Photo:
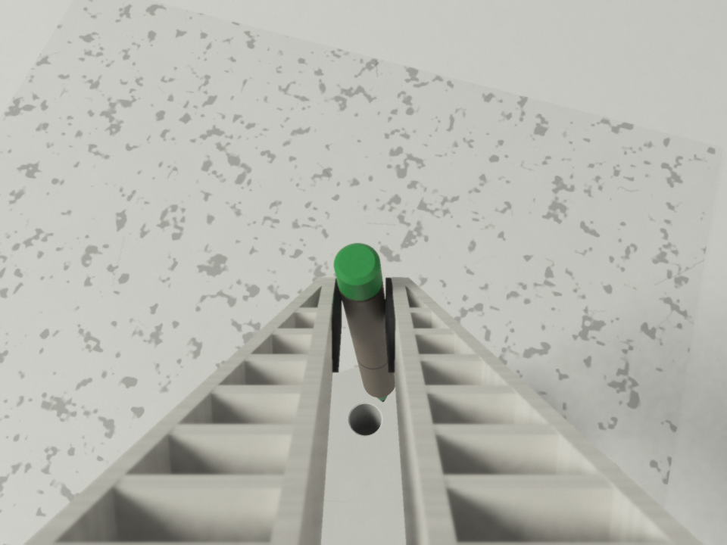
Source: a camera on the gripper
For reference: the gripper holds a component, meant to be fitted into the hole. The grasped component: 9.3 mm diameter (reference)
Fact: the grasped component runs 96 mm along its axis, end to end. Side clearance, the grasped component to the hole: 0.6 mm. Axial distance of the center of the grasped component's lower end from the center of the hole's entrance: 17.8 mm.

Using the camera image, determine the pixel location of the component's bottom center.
(383, 400)
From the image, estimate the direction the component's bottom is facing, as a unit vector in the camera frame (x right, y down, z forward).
[0.08, 0.43, 0.90]
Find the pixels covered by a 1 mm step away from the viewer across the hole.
3.0
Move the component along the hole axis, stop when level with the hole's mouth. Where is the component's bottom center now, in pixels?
(381, 416)
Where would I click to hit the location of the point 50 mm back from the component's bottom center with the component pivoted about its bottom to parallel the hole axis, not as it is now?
(387, 343)
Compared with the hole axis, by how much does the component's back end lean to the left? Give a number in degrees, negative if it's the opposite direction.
4
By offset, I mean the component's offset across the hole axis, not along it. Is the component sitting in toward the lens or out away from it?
out
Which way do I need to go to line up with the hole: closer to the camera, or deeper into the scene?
Closer to the camera.
